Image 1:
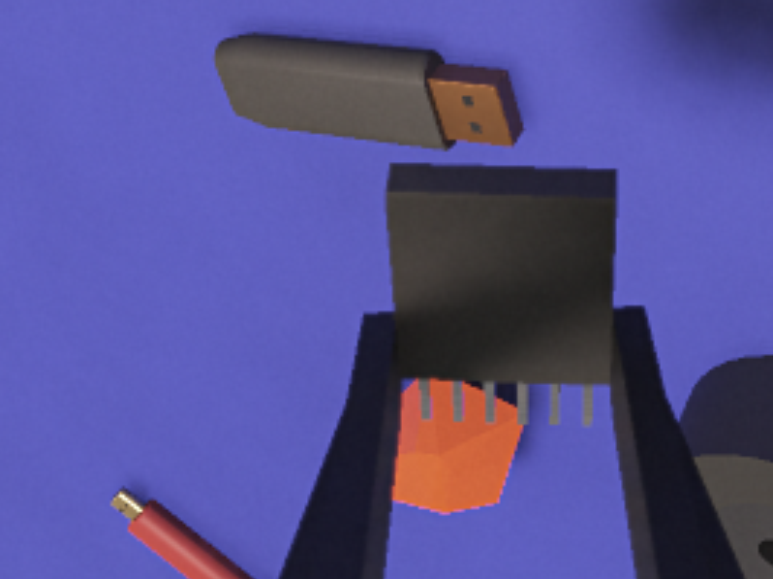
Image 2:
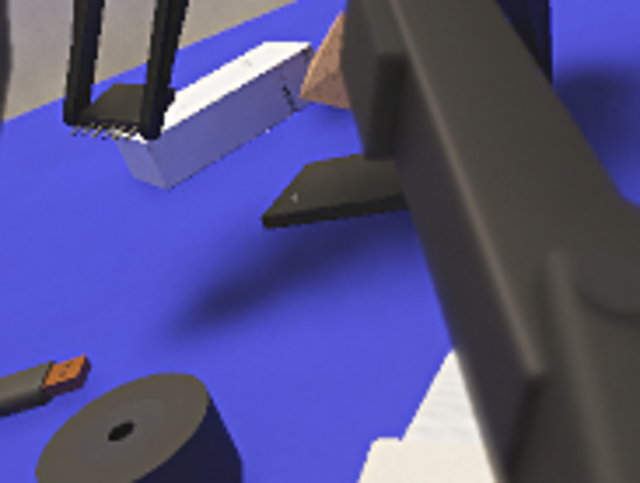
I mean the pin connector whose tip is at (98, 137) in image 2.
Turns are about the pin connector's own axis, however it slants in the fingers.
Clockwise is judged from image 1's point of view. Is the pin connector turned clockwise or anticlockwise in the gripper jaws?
Clockwise

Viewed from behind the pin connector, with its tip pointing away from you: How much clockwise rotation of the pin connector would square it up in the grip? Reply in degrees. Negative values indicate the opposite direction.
-4
